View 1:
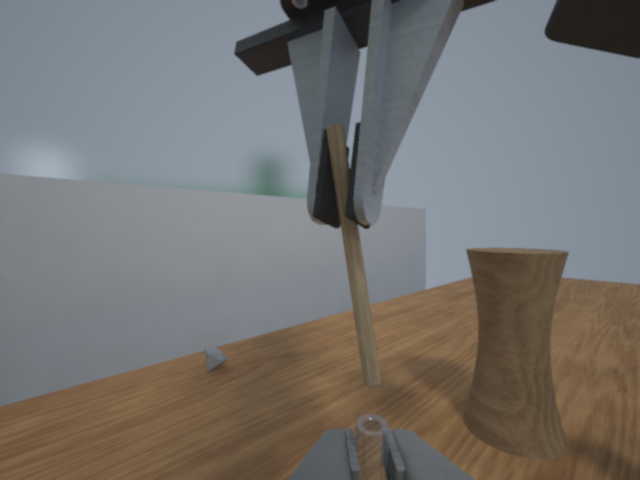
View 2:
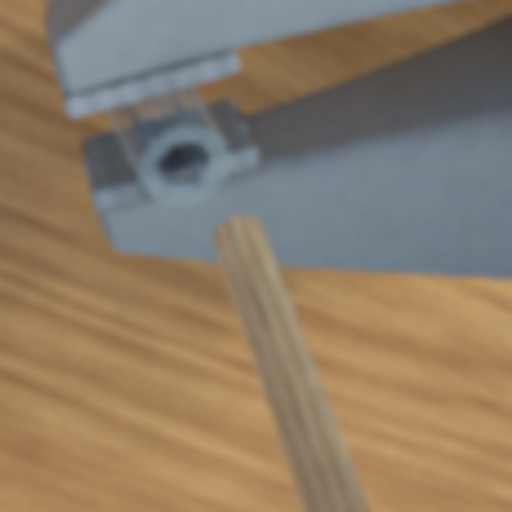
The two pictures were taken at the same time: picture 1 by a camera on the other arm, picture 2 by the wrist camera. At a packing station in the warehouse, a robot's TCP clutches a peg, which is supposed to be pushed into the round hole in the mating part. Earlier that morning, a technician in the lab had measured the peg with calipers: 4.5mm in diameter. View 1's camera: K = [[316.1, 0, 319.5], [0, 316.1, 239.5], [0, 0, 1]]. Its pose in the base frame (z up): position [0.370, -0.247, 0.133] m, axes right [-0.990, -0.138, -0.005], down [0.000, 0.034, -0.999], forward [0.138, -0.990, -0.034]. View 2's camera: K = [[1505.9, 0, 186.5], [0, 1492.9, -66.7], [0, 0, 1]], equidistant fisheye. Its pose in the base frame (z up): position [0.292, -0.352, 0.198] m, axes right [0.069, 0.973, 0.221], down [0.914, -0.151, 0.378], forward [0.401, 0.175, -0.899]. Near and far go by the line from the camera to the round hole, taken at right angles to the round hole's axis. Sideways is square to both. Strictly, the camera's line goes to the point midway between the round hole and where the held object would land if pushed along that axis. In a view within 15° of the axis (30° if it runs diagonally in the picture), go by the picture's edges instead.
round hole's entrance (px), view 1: x=372, y=424
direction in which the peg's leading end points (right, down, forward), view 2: [-0.21, -0.51, 0.84]
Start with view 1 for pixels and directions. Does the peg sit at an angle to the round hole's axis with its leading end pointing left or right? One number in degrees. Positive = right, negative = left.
8
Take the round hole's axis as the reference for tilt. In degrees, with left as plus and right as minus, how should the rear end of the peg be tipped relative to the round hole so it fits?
-8°
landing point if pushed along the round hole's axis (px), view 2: x=199, y=162
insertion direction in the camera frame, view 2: [-0.26, -0.37, 0.89]
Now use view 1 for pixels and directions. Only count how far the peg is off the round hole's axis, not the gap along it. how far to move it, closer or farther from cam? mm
farther, 1.5 mm
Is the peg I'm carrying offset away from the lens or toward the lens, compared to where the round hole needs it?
It's offset toward the lens.
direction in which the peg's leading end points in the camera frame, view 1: [0.15, 0.99, -0.01]
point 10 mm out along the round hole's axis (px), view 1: x=372, y=388
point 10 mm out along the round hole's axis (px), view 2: x=214, y=223
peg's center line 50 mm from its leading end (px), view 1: x=344, y=194
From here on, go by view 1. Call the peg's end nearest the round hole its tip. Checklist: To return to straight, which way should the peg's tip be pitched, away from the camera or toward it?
The tip should be pitched 3° away from the camera.
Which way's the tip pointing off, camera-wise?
Toward the camera.
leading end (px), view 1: x=372, y=384
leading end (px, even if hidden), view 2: x=236, y=230
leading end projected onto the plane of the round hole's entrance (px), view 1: x=372, y=428
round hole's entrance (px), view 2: x=184, y=166
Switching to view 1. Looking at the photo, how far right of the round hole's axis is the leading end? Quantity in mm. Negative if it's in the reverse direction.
0.1
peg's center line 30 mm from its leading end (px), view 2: x=331, y=495
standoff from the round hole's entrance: 11.9 mm
